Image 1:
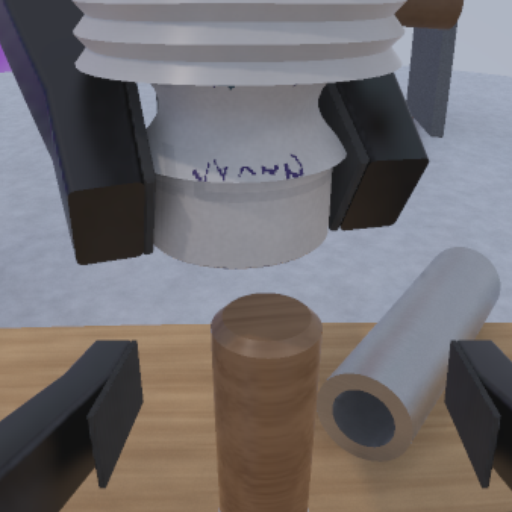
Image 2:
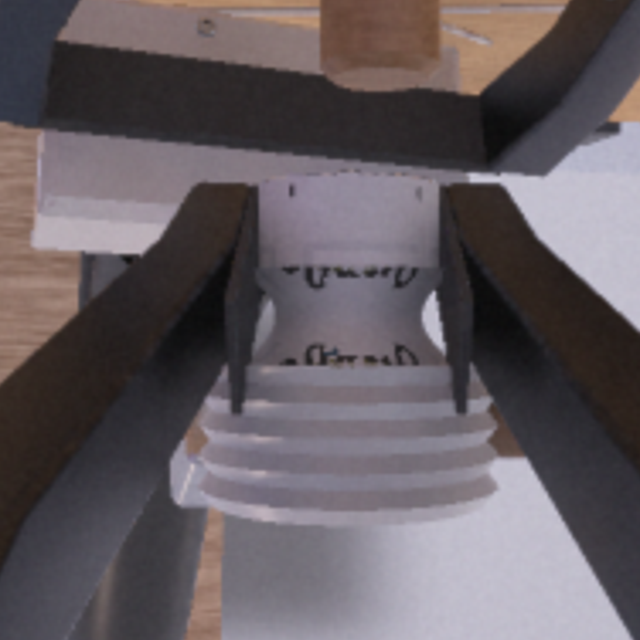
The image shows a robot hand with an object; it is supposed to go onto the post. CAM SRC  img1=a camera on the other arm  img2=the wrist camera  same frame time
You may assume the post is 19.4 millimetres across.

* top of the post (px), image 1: (266, 315)
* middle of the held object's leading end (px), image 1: (238, 227)
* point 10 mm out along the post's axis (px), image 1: (268, 264)
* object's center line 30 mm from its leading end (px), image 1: (239, 35)
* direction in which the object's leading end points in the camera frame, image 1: [-0.04, 0.80, 0.60]
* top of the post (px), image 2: (379, 79)
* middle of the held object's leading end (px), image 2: (349, 185)
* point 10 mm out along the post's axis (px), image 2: (380, 141)
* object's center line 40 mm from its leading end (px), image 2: (348, 443)
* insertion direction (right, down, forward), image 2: [0.00, -0.99, 0.11]
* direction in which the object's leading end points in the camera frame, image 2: [0.00, -0.99, 0.11]
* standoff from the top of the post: 17.1 mm
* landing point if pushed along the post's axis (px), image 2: (349, 79)
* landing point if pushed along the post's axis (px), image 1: (238, 318)
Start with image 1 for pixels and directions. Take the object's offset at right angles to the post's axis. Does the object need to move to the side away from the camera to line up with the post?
Yes
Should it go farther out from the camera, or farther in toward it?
Farther out from the camera, 1.0 mm.
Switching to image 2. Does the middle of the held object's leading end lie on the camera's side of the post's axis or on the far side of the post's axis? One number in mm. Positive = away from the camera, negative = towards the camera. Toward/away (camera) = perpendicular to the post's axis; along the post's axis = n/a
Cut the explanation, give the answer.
-0.5
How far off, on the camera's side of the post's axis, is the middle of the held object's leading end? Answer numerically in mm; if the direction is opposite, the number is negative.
+0.5
